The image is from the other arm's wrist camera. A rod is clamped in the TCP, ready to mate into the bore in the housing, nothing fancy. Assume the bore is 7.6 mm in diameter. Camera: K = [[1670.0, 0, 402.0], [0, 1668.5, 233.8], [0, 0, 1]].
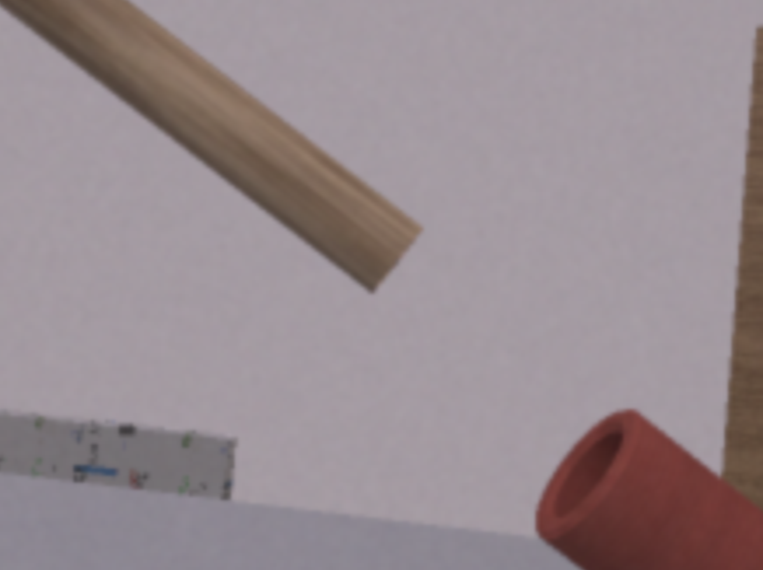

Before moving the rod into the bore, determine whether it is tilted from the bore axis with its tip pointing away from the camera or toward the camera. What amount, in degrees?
Toward, 11.1°
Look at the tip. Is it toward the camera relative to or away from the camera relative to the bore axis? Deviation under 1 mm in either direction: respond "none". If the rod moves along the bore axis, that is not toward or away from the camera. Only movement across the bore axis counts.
Away
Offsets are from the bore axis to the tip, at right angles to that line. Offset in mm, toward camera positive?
-4.9 mm
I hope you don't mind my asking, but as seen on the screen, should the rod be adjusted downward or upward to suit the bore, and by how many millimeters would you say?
Downward, 3.6 mm
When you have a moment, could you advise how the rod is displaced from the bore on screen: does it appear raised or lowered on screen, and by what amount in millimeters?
Raised, 3.6 mm
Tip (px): [398, 261]
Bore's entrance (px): [583, 470]
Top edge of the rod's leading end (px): [423, 227]
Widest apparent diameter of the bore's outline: 106 px
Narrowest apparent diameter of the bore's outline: 34 px
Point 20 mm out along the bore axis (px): [363, 298]
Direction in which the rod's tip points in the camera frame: [0.79, 0.61, -0.04]
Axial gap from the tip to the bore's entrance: 19.0 mm
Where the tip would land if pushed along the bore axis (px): [597, 418]
